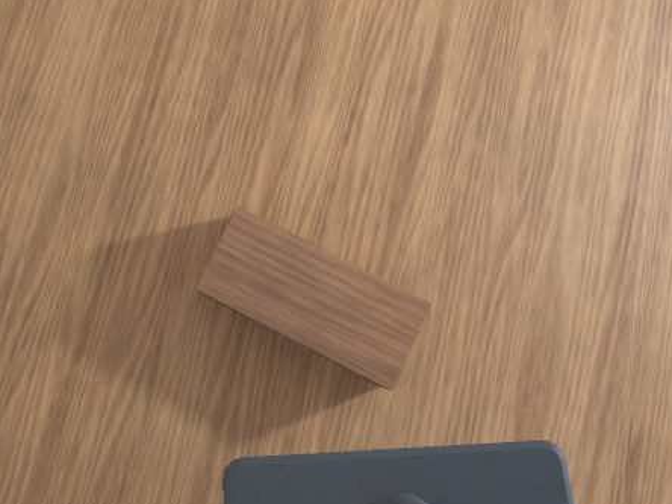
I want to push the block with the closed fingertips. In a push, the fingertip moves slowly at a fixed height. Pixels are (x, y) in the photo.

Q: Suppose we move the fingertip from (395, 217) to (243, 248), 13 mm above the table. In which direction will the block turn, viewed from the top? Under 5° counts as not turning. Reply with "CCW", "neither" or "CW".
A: CCW
